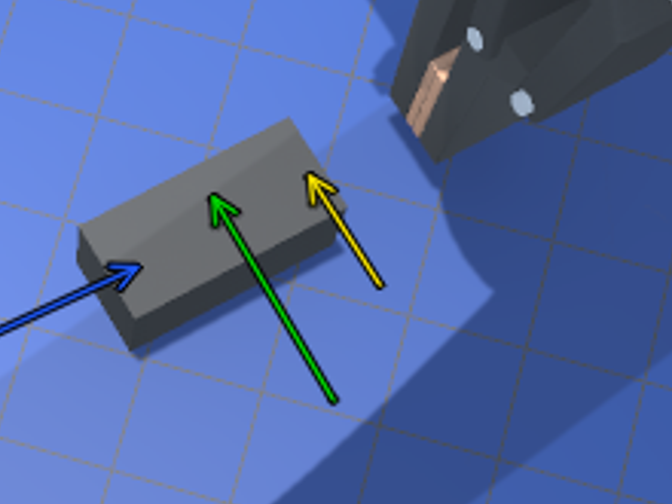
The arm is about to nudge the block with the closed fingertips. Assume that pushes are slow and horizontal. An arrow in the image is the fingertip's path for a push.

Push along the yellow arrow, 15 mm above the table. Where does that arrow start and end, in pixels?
From (380, 285) to (310, 176)

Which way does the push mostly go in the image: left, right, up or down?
up

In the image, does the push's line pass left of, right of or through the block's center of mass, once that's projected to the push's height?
Right of it

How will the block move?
It slides, and turns counterclockwise by about 35° (seen from above).
